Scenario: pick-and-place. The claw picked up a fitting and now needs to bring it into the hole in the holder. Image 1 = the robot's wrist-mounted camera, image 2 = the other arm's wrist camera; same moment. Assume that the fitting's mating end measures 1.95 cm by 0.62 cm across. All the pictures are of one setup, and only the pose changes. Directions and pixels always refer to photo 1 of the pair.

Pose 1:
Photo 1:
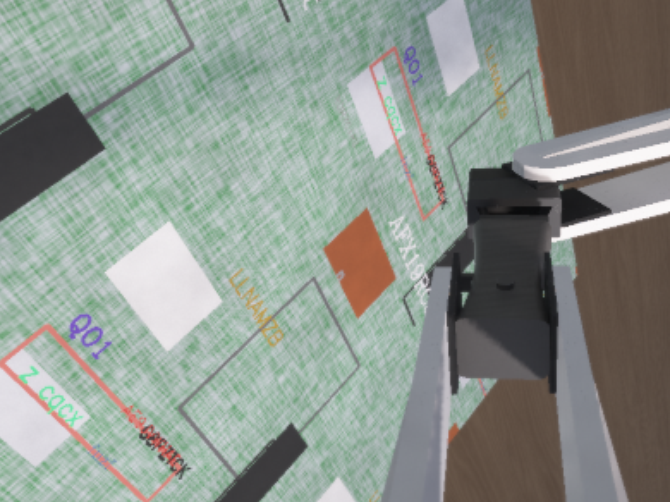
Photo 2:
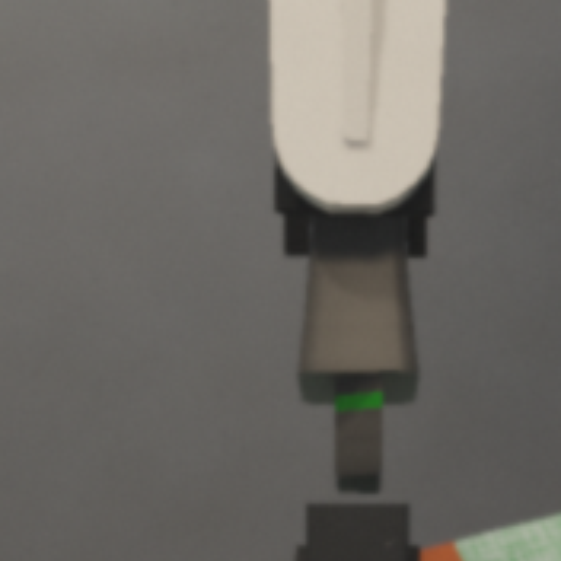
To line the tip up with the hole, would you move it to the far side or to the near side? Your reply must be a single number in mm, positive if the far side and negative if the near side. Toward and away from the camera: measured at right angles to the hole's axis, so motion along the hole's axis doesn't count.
0.1
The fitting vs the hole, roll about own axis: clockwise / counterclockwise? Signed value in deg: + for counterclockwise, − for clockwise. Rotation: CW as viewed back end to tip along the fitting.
0
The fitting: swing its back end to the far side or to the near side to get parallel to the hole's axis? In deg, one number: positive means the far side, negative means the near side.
0

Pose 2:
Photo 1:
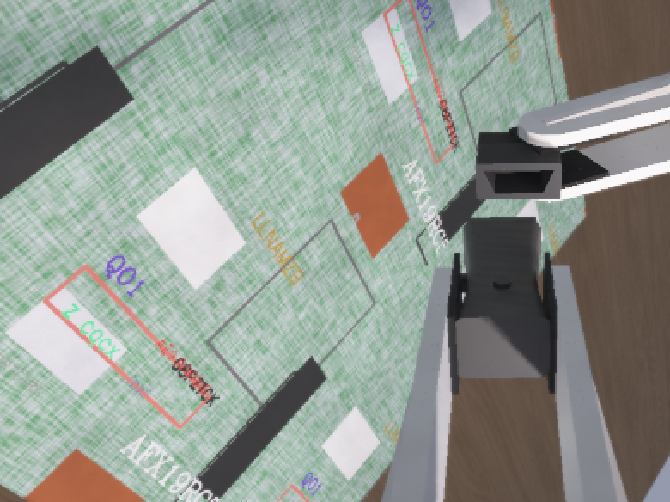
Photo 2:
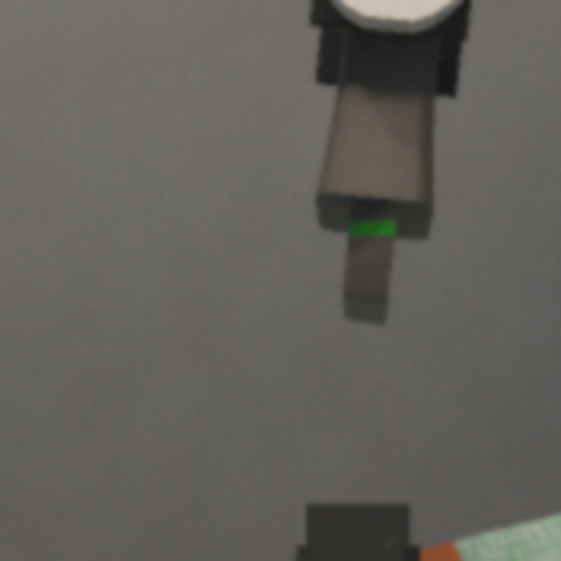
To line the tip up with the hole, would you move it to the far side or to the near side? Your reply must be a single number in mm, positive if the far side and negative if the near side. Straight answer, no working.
0.8
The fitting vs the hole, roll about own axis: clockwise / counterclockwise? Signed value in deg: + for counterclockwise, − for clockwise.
0
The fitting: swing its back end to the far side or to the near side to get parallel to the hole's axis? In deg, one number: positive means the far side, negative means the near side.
6
